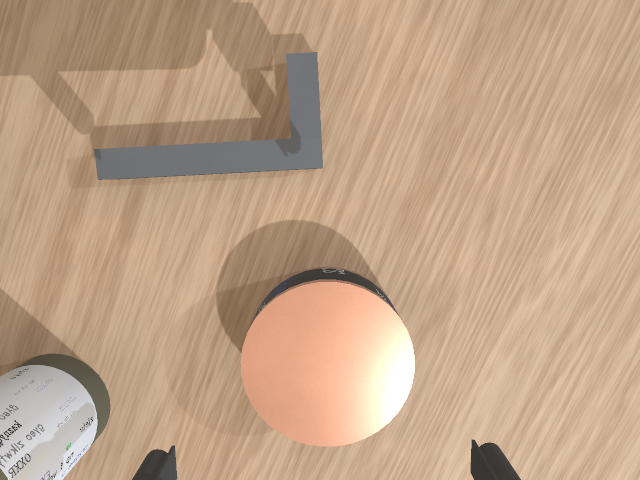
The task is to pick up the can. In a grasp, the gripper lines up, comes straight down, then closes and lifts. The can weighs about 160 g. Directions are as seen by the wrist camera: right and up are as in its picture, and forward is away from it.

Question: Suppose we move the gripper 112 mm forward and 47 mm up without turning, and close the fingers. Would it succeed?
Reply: No.

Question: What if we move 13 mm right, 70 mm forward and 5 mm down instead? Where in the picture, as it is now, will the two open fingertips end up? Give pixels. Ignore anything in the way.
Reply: (260, 389) and (443, 385)

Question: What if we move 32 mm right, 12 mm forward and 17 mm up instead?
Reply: (298, 382) and (565, 377)

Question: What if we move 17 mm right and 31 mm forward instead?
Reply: (256, 414) and (487, 409)

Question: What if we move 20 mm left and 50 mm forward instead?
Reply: (168, 393) and (372, 389)

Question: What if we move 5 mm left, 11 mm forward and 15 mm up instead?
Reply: (171, 391) and (440, 386)

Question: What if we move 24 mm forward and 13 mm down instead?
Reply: (201, 462) and (444, 457)
